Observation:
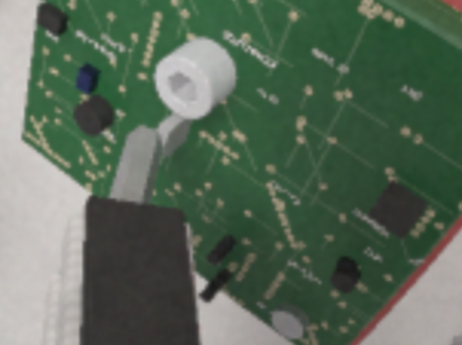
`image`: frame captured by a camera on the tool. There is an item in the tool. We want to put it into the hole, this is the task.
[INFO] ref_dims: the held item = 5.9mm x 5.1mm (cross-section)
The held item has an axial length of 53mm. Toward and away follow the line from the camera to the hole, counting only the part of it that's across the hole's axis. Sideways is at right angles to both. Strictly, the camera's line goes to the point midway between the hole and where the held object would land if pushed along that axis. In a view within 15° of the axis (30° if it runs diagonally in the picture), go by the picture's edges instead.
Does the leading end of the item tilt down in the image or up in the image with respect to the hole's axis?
up
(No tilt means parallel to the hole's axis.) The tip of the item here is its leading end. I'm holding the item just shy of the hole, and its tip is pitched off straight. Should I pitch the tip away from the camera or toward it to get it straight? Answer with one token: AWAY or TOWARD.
TOWARD
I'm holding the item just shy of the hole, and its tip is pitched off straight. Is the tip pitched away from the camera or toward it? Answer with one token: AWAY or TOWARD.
AWAY
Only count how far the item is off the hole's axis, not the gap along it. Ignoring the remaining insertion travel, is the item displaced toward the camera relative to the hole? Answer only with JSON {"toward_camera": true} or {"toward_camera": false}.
{"toward_camera": false}
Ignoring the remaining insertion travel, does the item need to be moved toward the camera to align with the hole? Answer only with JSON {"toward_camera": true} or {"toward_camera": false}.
{"toward_camera": true}
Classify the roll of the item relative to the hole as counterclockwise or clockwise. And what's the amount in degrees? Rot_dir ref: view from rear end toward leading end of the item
Unclear from this view: probably between 25° clockwise and 5° counterclockwise. I'd look again from closer, or from another side.
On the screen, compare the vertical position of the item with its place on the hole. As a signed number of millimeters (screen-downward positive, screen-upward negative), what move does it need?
-2.7 mm
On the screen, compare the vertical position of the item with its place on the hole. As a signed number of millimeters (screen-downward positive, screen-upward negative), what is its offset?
+2.7 mm
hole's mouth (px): (181, 89)
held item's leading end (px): (146, 139)
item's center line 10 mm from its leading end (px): (135, 179)
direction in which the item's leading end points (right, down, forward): [0.19, -0.54, 0.82]
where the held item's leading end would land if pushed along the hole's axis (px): (186, 106)
